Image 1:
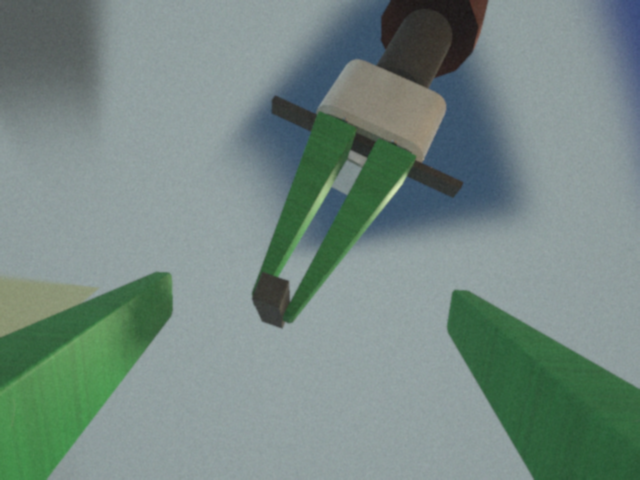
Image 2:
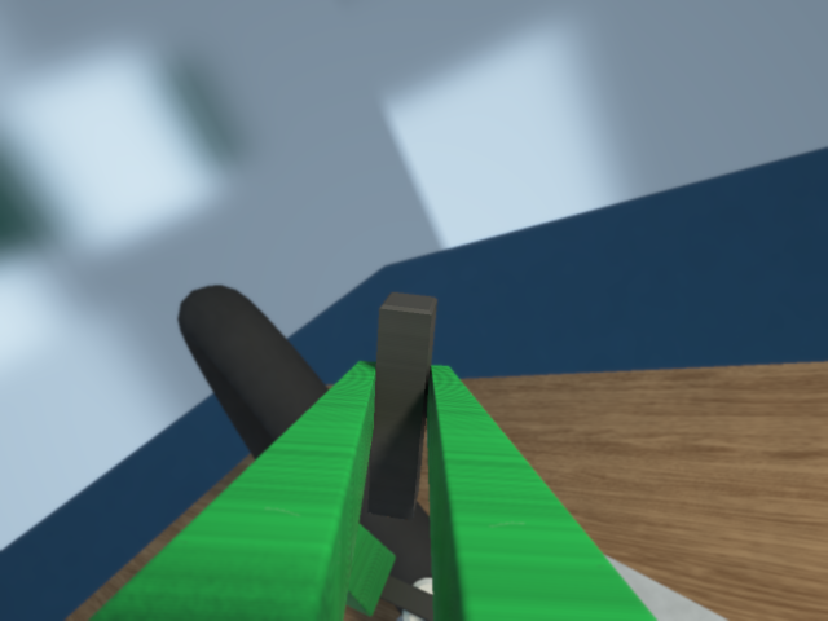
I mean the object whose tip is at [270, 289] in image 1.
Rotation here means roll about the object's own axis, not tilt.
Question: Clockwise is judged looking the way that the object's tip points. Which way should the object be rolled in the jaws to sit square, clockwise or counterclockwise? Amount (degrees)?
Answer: Counterclockwise, 8 degrees
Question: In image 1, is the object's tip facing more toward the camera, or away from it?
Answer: Toward
